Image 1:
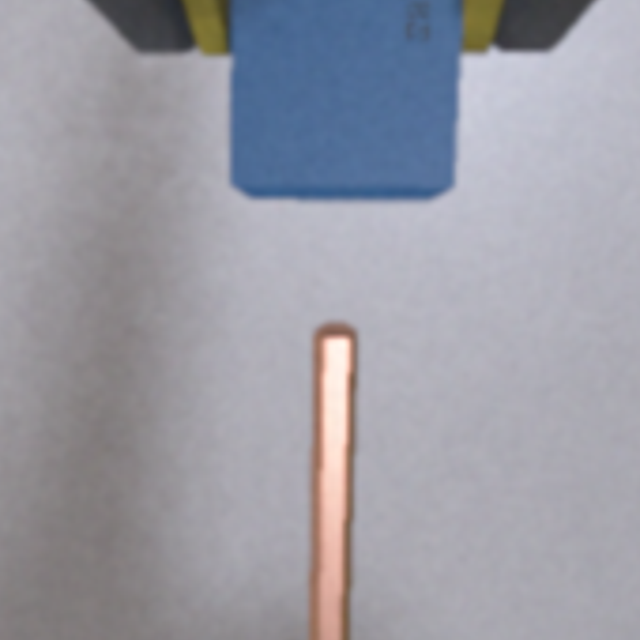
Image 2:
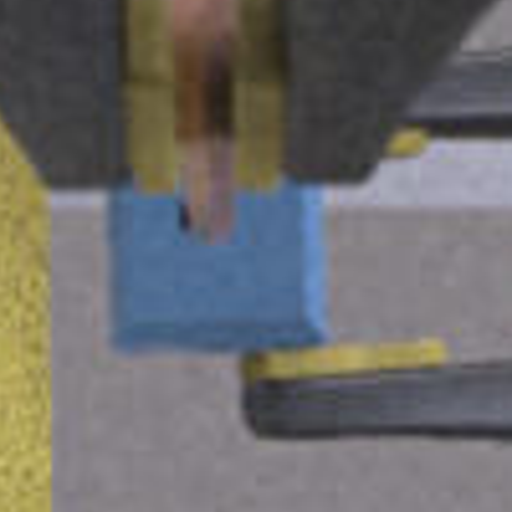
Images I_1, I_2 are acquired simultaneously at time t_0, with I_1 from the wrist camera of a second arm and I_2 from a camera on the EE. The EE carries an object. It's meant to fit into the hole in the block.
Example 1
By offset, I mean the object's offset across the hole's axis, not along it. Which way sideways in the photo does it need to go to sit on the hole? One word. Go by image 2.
left
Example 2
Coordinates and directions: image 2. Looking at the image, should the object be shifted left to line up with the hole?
Yes
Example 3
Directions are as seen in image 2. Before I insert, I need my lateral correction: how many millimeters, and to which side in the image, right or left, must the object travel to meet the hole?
0.8 mm, left
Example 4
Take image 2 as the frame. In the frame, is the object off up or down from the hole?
down
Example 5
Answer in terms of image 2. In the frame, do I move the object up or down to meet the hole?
up
